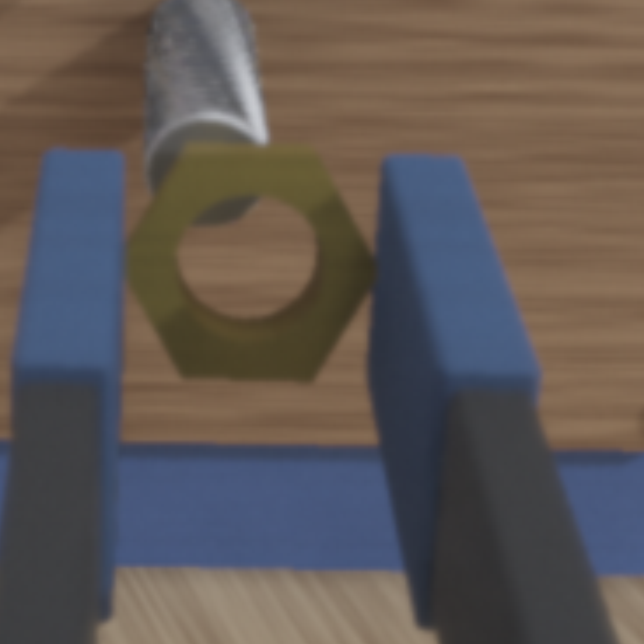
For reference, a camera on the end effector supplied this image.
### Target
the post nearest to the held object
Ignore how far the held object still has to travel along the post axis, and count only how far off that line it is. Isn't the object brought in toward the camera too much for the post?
No
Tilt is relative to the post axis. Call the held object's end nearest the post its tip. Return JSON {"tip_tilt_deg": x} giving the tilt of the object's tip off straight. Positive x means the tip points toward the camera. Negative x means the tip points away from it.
{"tip_tilt_deg": -18.6}
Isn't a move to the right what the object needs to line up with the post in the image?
No
